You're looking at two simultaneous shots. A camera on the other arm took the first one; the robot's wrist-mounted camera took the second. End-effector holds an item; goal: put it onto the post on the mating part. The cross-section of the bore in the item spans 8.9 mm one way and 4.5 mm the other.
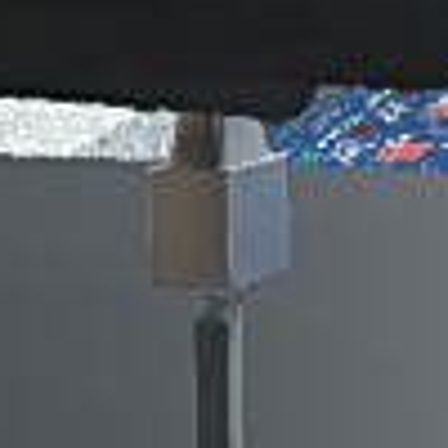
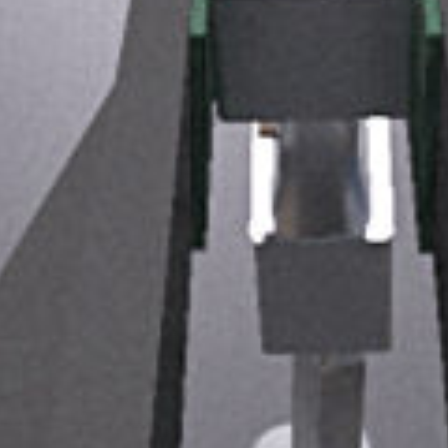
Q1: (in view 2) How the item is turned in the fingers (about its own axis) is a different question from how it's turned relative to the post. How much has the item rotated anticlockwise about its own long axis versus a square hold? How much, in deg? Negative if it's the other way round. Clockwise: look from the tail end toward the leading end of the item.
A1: 0
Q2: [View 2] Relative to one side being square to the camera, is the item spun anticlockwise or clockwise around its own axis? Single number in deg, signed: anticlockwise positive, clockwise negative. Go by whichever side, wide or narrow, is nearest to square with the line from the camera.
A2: -1
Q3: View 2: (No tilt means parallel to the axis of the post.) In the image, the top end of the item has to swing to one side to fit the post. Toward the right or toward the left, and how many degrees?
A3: Toward the right, 3°
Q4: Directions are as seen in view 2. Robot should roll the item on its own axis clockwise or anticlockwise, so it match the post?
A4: anticlockwise
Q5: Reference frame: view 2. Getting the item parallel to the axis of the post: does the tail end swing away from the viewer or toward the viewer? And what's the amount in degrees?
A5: 4° toward
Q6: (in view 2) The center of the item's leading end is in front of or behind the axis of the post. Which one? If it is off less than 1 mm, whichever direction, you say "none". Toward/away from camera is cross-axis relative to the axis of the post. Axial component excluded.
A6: behind
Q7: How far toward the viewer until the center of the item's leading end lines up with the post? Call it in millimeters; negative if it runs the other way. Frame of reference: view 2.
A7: 1.5
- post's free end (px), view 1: (218, 304)
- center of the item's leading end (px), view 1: (221, 279)
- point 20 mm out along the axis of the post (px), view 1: (216, 133)
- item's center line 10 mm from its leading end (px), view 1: (219, 193)
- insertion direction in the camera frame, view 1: [0.02, 0.97, 0.24]
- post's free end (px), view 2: (329, 319)
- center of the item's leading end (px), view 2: (326, 285)
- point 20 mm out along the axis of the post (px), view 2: (335, 162)
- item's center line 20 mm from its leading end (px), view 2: (318, 112)
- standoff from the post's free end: 2.6 mm
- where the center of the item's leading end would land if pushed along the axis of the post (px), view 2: (325, 304)
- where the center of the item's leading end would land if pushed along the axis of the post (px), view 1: (222, 300)
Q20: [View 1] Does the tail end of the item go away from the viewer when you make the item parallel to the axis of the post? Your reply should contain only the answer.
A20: no
